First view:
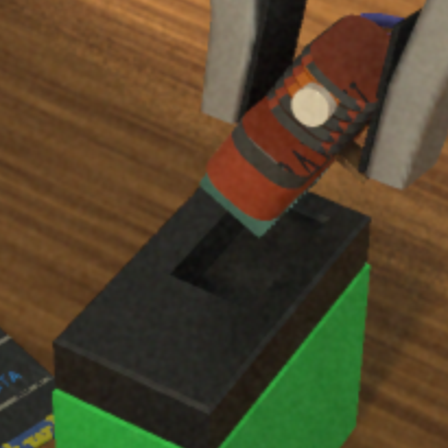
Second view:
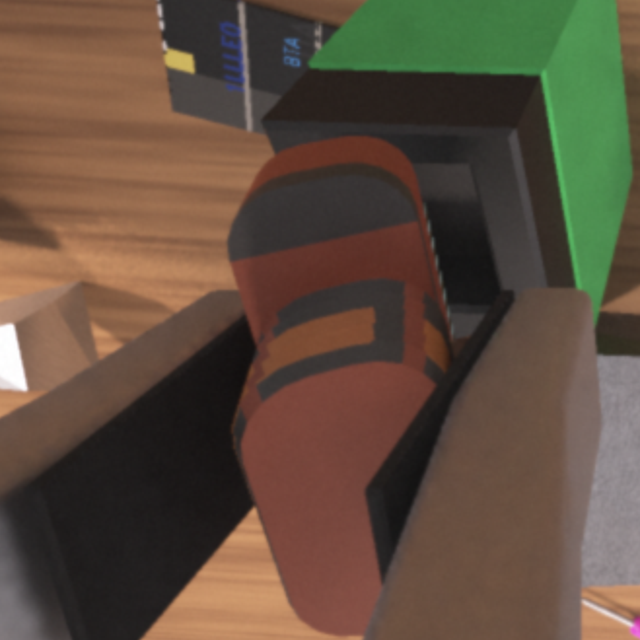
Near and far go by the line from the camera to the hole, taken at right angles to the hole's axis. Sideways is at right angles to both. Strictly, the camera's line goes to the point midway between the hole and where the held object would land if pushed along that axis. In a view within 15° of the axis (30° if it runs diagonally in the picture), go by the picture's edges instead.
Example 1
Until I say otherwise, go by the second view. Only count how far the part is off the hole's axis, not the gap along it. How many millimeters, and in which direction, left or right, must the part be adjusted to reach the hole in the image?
1.4 mm, right

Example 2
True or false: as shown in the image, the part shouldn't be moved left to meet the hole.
True

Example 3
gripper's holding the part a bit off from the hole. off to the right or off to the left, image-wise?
to the left

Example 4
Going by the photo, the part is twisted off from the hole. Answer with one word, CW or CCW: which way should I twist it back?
CW

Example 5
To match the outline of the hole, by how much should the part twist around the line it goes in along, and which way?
Clockwise, 2°.

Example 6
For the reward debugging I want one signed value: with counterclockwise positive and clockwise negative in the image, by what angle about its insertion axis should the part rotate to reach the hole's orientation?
-2°

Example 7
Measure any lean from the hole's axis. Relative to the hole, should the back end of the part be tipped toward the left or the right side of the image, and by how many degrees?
Toward the left side, 12 degrees

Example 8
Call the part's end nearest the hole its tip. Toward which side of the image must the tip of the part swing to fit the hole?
Right

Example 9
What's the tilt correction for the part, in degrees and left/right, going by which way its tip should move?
12° right

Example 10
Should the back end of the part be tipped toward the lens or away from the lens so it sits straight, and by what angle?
Away from the lens, 28°

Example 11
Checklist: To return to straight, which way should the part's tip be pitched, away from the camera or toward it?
The tip should be pitched 28° toward the camera.

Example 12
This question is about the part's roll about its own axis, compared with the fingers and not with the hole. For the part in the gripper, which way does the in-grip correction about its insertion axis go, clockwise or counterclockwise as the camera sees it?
clockwise

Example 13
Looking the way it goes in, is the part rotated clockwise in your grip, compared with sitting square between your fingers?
No

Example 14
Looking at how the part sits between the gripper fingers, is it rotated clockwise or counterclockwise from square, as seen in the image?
Counterclockwise

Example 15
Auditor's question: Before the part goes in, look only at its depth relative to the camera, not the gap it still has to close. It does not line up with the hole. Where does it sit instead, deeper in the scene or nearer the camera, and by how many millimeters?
Nearer the camera, 2.2 mm

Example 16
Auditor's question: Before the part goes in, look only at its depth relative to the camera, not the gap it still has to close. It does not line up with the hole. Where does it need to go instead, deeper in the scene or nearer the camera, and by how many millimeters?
Deeper in the scene, 2.2 mm
